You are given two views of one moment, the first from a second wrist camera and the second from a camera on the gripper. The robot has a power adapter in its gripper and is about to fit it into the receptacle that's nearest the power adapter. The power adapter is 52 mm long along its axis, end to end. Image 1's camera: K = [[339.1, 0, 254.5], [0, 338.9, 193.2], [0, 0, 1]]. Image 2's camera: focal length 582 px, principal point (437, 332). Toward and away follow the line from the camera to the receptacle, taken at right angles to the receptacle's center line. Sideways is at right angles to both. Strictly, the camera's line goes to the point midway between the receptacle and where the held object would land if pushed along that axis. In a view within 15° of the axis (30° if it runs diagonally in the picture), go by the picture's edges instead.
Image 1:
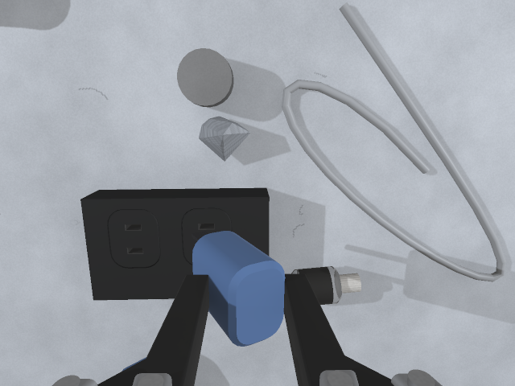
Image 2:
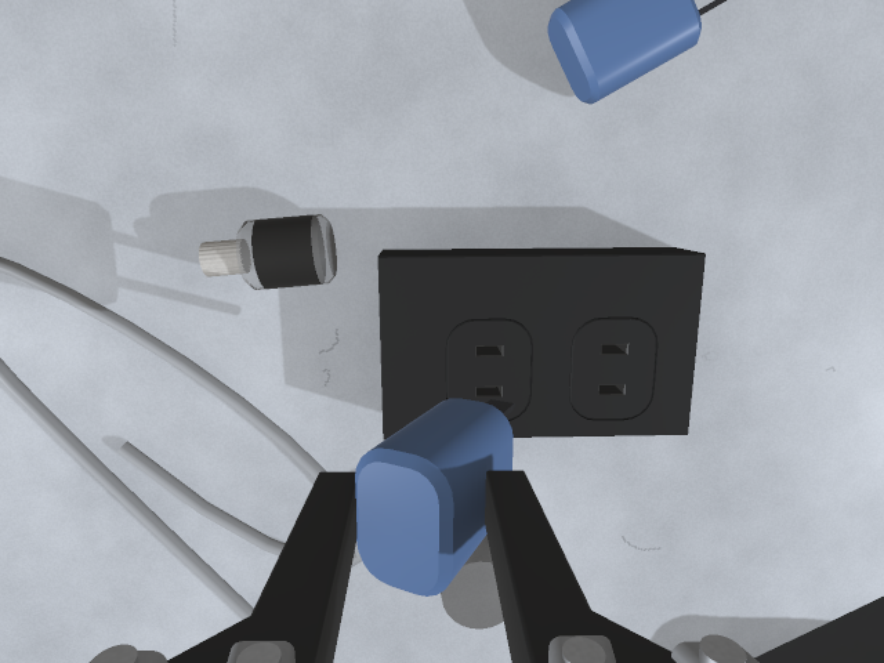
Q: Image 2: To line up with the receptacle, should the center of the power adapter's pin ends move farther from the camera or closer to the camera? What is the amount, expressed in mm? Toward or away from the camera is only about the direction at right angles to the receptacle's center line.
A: Closer, 6 mm
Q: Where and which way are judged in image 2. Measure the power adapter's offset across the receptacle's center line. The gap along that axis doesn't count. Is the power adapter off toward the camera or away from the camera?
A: away from the camera
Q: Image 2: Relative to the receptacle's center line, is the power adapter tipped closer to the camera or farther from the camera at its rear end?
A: Closer
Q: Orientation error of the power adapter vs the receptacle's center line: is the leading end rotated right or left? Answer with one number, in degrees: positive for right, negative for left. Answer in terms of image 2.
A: 26
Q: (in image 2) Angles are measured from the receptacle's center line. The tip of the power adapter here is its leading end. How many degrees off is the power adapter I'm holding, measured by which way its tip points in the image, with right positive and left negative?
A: 26°
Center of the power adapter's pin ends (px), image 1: (198, 247)
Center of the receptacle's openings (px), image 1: (207, 238)
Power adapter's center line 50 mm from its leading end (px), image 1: (256, 303)
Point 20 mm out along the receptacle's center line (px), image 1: (202, 253)
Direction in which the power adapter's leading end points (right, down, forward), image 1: [-0.49, -0.21, 0.84]
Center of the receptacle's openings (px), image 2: (489, 371)
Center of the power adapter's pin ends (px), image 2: (502, 427)
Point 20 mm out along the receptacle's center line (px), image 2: (497, 393)
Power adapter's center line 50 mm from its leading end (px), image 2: (403, 521)
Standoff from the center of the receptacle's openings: 28 mm
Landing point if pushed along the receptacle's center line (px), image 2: (489, 391)
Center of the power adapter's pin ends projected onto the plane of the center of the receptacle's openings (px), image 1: (206, 226)
